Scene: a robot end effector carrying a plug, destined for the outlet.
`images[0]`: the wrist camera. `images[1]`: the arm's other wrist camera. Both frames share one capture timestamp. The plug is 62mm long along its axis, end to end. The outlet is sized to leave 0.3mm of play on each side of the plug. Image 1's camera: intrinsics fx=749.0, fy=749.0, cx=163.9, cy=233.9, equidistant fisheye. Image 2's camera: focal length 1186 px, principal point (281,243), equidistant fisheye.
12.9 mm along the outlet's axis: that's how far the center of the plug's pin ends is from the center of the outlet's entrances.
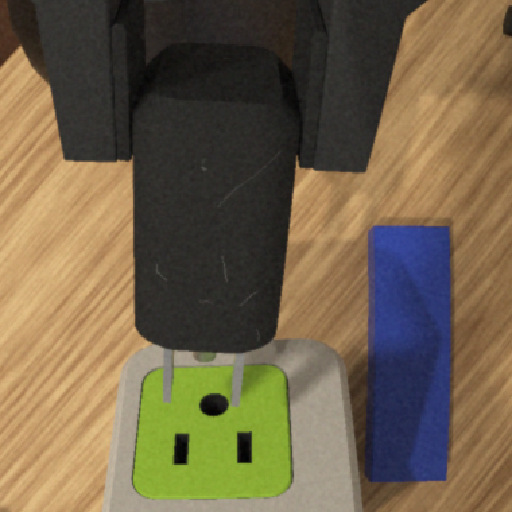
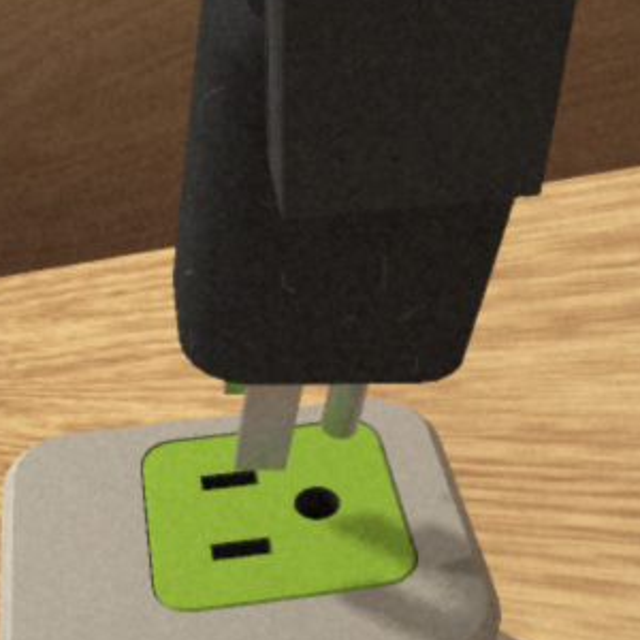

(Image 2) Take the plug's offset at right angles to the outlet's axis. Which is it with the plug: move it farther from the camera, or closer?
Move it closer to the camera, 1.7 mm.
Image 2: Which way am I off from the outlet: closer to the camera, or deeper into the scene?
Deeper into the scene.
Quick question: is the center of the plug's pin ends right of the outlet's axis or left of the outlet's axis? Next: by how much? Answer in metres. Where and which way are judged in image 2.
right, 0.0029 m
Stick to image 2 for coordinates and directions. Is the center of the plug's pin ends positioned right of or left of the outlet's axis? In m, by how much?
right, 0.0029 m
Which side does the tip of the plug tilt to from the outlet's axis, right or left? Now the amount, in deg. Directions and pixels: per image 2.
left, 9 deg
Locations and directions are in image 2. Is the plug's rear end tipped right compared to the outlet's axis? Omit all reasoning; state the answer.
yes
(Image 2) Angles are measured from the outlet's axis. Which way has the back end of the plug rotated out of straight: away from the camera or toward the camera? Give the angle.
Toward the camera, 5°
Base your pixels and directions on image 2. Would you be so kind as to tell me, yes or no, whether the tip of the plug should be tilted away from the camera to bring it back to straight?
No
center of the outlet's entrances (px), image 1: (213,427)
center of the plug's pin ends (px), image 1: (202,376)
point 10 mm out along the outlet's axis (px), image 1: (210,397)
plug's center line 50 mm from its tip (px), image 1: (215,139)
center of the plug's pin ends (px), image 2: (293,428)
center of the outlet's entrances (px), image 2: (273,508)
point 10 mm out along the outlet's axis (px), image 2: (270,455)
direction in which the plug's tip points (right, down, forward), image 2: [-0.13, 0.77, 0.62]
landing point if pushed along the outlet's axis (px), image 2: (295,498)
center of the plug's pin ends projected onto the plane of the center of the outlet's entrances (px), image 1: (207,415)
